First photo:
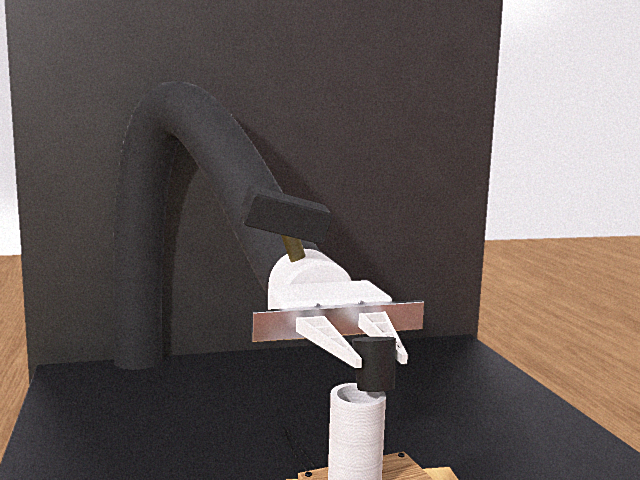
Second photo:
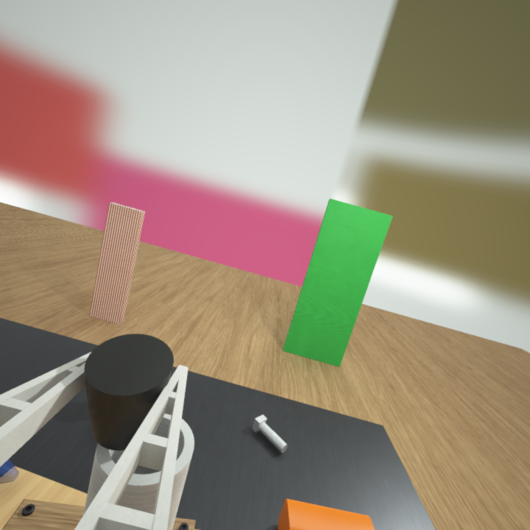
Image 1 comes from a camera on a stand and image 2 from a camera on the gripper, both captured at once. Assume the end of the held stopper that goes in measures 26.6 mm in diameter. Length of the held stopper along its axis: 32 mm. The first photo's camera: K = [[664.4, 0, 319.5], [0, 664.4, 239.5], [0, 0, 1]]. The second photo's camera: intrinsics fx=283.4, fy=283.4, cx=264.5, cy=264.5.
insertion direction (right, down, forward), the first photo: [-0.03, 0.98, 0.20]
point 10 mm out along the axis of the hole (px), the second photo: (153, 419)
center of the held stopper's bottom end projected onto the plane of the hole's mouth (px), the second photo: (125, 428)
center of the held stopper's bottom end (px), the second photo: (127, 419)
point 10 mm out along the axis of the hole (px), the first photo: (358, 379)
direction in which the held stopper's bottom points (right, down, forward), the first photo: [0.04, 1.00, -0.05]
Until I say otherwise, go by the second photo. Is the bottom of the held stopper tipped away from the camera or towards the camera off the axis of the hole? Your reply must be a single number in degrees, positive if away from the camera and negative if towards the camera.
14
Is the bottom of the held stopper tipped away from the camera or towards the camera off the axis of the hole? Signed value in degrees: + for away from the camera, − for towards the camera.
14
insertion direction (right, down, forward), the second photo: [-0.27, 0.95, 0.17]
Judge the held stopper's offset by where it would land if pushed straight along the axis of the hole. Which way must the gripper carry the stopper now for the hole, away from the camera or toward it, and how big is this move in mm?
Toward the camera, 6.0 mm.
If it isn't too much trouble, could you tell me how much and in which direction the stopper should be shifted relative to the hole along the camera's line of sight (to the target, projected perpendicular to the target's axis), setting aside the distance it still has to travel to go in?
6.0 mm toward the camera
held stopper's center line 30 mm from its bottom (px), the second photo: (131, 364)
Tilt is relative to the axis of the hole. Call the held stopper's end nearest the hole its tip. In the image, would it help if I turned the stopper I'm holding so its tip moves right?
No
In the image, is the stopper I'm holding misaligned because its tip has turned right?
Yes
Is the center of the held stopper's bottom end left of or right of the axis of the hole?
left
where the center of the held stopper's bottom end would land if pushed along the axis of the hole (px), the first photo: (375, 394)
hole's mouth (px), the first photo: (358, 394)
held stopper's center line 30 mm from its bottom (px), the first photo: (373, 341)
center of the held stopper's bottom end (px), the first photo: (376, 388)
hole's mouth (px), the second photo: (148, 441)
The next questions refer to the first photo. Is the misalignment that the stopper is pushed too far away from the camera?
Yes
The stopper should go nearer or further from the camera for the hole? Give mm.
Nearer, 1.1 mm.
